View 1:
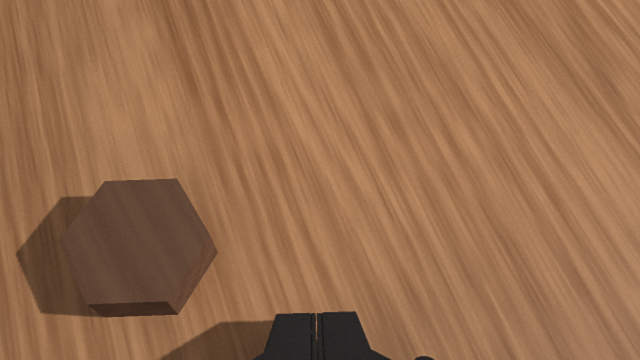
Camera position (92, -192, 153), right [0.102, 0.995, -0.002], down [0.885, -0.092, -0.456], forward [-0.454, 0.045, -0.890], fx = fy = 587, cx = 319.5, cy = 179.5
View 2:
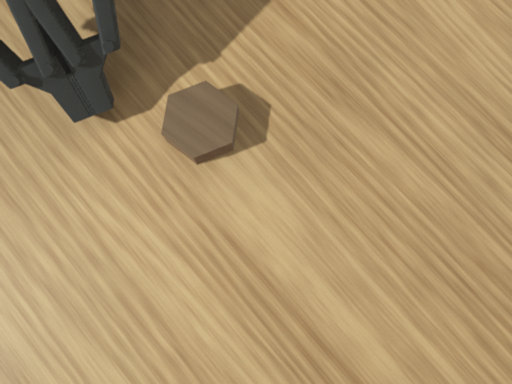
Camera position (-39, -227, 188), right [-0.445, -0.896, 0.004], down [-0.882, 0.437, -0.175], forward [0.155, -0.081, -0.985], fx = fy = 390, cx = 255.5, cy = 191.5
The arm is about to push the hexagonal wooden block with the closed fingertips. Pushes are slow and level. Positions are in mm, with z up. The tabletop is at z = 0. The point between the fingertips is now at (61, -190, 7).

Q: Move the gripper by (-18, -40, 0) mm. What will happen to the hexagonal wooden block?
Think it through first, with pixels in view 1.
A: The push goes from (316, 339) to (153, 284).
In view 1, it goes mostly left.
The center of mass is at (141, 247).
The push's line passes below the center of mass.
Pushing left, below the center of mass, turns it clockwise.
Answer: It slides, and turns clockwise by about 30° (seen from above).

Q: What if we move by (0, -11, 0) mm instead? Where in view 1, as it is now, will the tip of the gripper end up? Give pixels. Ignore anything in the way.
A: (273, 344)
